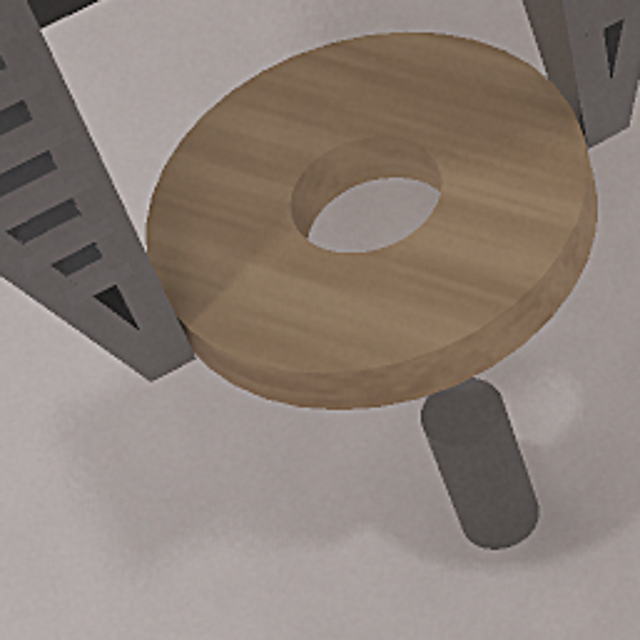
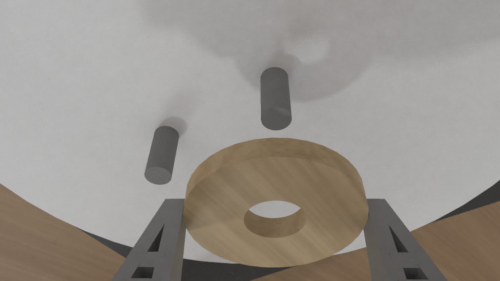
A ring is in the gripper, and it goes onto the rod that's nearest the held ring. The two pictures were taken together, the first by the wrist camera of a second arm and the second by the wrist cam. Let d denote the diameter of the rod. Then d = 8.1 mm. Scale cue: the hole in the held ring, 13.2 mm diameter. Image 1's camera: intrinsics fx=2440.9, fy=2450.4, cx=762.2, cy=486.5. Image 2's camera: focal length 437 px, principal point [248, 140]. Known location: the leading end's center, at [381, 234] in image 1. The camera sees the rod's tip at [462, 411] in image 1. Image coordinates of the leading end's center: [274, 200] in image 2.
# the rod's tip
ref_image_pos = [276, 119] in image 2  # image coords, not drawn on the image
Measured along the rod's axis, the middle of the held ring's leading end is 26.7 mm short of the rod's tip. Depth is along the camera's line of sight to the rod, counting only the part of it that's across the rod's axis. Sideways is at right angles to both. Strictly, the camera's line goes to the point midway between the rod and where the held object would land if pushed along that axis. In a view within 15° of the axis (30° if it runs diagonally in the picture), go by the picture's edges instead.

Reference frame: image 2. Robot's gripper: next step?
It's lined up and straight, so guide it straight on.

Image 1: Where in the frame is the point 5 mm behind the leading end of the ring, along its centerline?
[366, 195]

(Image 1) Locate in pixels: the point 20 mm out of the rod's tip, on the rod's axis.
[412, 277]

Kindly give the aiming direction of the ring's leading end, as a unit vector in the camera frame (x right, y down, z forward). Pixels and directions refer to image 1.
[0.12, 0.57, 0.81]

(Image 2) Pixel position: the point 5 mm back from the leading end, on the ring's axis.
[274, 219]

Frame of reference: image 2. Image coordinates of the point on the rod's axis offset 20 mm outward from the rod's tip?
[279, 176]

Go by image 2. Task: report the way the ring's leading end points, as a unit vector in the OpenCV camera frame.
[0.01, -0.70, 0.72]

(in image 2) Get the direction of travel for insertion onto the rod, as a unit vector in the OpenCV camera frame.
[0.01, -0.70, 0.72]

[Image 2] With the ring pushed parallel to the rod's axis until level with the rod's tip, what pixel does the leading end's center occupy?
[271, 119]

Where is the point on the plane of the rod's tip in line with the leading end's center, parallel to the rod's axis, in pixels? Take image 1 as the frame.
[449, 417]
